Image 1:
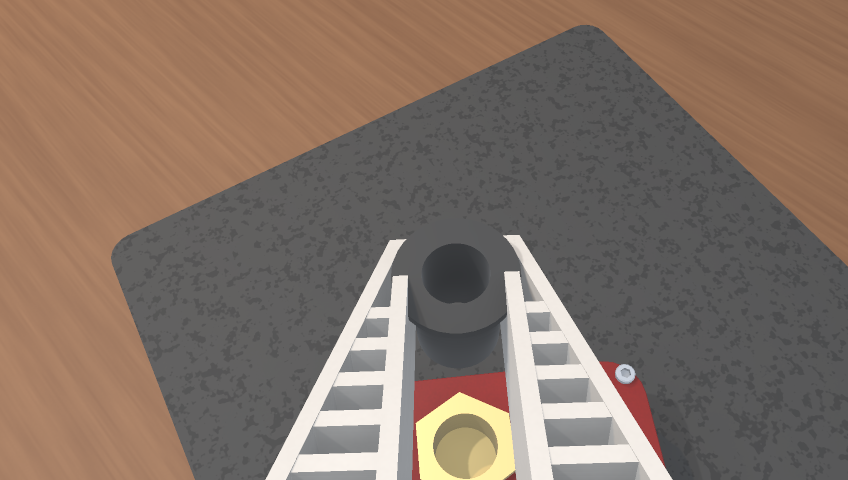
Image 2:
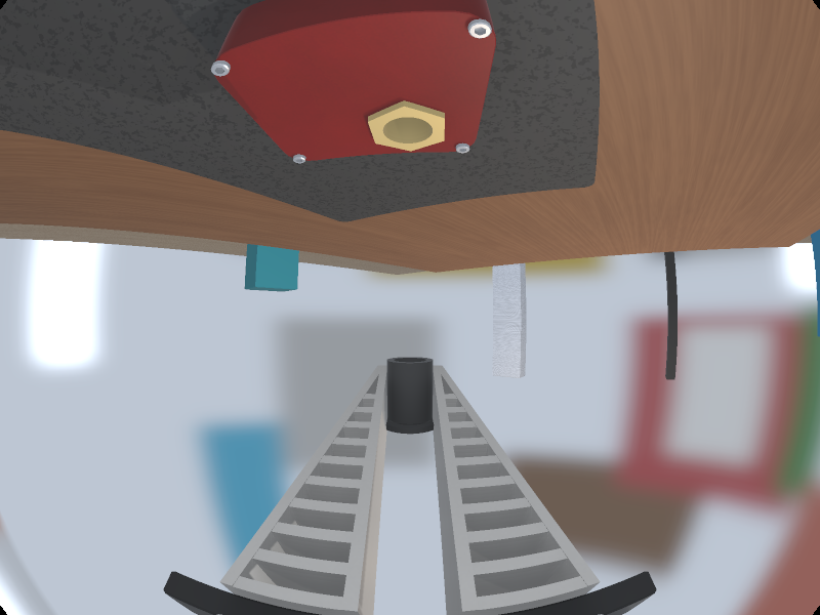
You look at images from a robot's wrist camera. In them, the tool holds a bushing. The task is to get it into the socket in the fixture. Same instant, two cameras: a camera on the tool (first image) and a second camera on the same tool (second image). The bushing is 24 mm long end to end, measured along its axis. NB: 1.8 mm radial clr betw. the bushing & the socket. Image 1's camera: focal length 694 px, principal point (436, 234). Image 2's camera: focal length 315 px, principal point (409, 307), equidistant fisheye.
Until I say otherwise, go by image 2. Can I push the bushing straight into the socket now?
Yes. It's lined up and straight, so push it straight in.
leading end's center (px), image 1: (458, 329)
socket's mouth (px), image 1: (465, 445)
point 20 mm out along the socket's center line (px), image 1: (465, 427)
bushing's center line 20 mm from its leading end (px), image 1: (456, 282)
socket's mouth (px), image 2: (407, 131)
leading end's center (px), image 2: (409, 359)
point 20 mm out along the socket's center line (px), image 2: (407, 173)
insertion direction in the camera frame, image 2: [0.00, -1.00, 0.03]
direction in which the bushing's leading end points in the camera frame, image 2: [0.00, -1.00, 0.03]
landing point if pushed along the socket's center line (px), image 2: (410, 131)
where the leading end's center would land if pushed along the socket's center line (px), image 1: (462, 445)
